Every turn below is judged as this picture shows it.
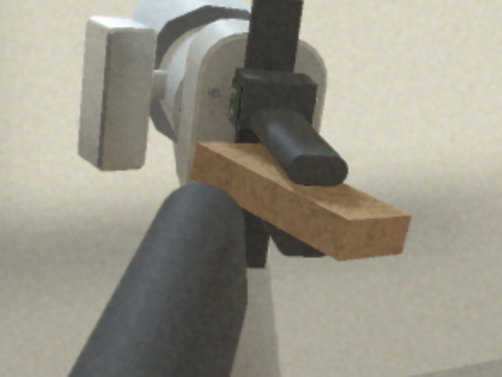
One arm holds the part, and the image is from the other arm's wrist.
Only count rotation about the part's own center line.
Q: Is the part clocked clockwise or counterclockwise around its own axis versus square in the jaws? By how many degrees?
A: 5° clockwise
